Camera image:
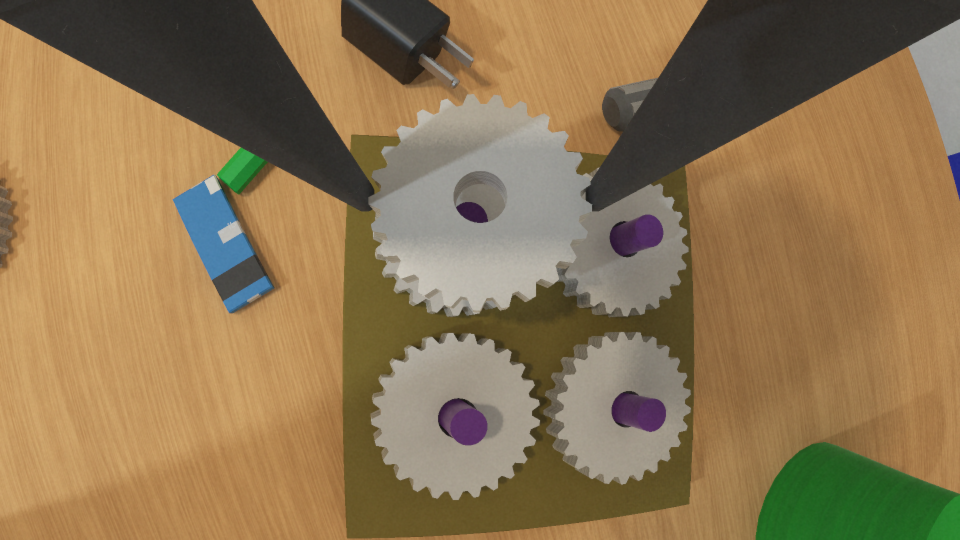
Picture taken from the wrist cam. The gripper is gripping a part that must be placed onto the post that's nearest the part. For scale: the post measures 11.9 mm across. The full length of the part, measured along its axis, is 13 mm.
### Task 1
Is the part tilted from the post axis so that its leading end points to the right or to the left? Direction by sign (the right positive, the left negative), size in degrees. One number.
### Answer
13
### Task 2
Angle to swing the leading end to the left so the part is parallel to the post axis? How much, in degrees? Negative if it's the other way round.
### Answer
13
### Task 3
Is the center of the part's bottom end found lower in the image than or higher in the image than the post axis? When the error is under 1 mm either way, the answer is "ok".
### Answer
ok
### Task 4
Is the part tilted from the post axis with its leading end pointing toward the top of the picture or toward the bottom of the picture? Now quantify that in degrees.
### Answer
0°
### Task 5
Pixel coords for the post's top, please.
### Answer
(469, 219)
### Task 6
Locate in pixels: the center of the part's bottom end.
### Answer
(480, 207)
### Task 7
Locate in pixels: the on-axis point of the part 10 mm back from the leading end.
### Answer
(480, 199)
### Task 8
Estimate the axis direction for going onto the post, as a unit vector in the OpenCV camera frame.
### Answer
[-0.22, 0.12, 0.97]
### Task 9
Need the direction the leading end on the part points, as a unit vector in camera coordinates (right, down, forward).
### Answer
[0.00, 0.12, 0.99]
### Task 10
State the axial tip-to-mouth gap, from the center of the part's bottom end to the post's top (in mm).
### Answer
18.3 mm
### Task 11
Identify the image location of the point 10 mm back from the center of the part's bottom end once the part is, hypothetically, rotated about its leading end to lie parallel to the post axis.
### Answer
(488, 199)
